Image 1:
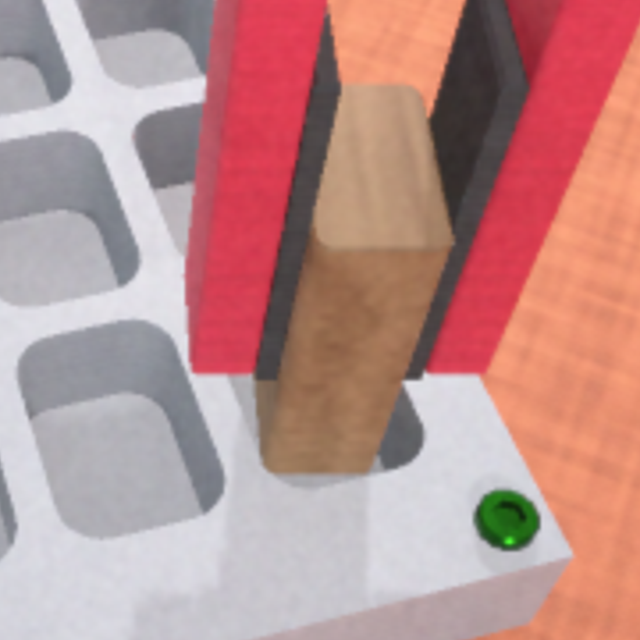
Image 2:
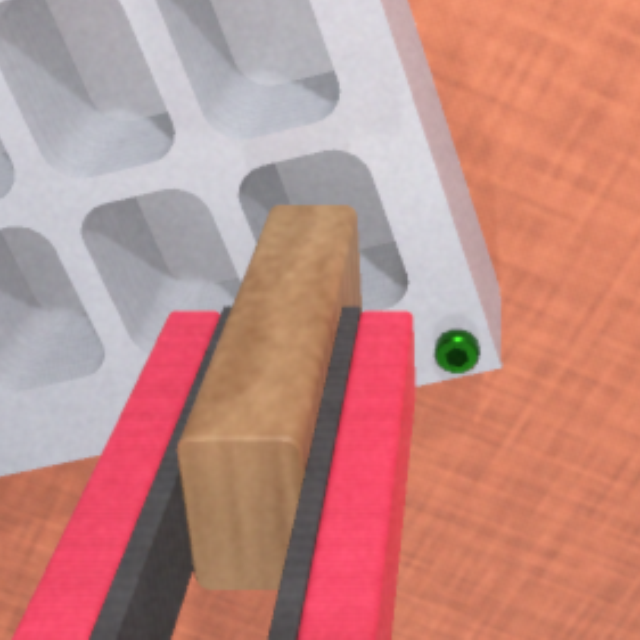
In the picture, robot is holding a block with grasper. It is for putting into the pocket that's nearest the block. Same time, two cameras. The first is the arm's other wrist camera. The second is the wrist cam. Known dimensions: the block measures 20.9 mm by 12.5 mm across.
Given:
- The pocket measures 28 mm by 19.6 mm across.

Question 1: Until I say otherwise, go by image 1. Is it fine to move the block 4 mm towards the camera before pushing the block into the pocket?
No. That move goes the wrong way. Twist the block 15.1 degrees counterclockwise, as seen from its tail end. Shift the block 4 mm away from the camera. Then slide it straight in.
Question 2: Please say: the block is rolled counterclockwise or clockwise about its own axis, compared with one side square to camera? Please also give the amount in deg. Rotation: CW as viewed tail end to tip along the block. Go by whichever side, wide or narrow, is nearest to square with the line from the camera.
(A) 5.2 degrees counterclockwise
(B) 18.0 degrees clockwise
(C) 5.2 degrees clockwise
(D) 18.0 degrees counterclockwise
D
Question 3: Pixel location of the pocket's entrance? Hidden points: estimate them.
(314, 377)
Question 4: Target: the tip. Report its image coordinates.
(308, 397)
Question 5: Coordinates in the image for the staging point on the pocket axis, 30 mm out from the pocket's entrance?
(357, 213)
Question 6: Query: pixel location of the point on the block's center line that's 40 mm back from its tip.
(370, 164)
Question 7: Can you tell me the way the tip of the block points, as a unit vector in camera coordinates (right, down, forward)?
[0.00, 0.59, 0.81]
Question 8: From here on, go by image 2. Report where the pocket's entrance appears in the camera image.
(324, 239)
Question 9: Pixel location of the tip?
(317, 265)
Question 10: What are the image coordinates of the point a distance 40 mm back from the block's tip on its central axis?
(247, 515)
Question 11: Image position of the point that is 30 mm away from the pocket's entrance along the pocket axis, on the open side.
(279, 403)
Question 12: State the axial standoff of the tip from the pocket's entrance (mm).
1 mm
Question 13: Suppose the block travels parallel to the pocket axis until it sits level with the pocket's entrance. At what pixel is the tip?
(318, 260)
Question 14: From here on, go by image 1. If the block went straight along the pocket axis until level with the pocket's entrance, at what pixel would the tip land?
(307, 403)
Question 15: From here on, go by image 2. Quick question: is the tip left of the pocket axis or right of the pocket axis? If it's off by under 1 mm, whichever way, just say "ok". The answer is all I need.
ok
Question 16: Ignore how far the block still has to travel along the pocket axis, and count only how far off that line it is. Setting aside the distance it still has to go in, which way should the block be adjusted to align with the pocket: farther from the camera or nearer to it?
Nearer
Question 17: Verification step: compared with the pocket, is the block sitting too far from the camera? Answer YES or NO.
YES
